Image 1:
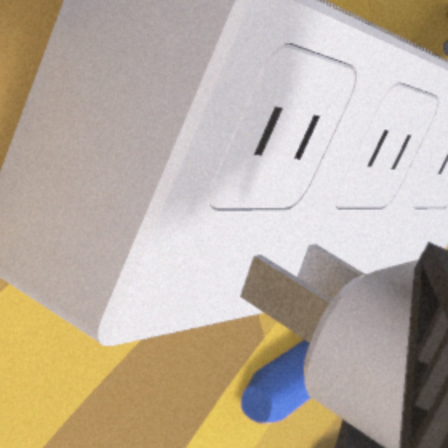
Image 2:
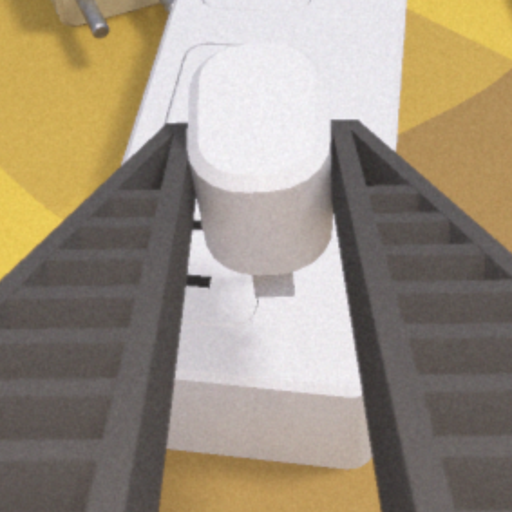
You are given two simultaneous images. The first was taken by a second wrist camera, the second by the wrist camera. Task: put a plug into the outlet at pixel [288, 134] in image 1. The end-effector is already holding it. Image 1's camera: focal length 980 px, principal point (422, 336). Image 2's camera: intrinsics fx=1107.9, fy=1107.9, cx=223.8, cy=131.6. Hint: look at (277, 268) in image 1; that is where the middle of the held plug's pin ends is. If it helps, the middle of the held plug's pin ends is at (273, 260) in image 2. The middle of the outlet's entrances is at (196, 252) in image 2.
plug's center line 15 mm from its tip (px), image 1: (362, 321)
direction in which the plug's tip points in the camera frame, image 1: [-0.80, -0.50, 0.33]
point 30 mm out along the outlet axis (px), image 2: (181, 128)
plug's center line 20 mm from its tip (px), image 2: (265, 185)
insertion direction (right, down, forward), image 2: [0.06, 0.73, 0.68]
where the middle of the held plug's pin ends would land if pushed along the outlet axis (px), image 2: (275, 302)
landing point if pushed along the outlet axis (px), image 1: (213, 229)
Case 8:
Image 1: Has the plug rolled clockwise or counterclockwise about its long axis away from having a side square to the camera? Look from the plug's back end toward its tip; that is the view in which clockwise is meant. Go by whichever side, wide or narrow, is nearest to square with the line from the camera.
counterclockwise
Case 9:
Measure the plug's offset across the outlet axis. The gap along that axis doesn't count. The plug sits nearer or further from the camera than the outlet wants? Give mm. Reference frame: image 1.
Nearer, 5.9 mm.
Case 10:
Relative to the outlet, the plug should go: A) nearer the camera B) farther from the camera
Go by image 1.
B
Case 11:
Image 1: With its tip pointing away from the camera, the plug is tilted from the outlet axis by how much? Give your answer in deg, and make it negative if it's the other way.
7
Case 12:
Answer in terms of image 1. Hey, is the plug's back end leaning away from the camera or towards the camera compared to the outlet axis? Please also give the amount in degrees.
7 deg towards
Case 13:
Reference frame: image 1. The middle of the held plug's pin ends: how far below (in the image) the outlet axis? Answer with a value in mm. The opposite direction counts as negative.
17.1
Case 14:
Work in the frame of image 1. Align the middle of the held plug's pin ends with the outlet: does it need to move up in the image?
yes
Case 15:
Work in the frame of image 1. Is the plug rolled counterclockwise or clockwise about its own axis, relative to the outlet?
counterclockwise
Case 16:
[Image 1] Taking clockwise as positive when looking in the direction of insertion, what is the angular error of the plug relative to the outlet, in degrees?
-9°
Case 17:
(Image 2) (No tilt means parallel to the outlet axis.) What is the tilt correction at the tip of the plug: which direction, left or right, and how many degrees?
Left, 2°
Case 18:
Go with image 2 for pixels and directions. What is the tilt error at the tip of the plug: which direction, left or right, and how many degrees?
Right, 2°
